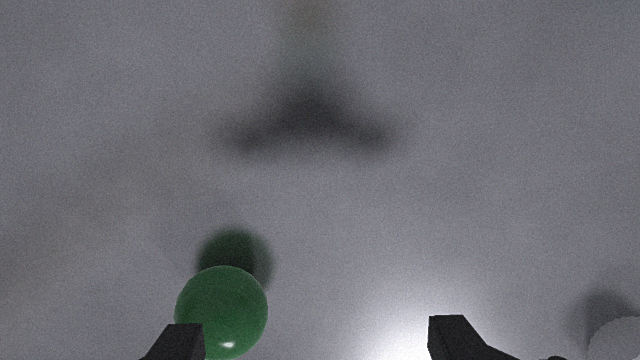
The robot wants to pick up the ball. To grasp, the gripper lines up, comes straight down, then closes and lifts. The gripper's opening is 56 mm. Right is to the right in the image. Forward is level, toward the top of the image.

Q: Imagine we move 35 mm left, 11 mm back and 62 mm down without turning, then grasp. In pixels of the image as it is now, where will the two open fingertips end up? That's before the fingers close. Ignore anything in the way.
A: (146, 260) and (294, 255)

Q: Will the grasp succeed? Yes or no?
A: No
